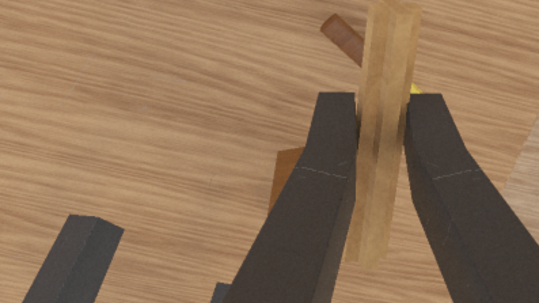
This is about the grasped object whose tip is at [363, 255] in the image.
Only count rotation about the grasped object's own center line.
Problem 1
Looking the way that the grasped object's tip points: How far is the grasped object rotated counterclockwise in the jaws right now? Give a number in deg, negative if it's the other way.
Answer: 17
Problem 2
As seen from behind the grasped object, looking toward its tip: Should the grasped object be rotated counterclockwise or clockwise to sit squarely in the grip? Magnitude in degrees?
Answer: 17° clockwise
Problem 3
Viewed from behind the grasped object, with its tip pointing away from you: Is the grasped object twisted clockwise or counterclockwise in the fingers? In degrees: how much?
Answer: 17° counterclockwise
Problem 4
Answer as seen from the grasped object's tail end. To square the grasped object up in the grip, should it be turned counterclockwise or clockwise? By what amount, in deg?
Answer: 17° clockwise
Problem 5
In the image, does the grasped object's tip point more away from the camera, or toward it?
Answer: away
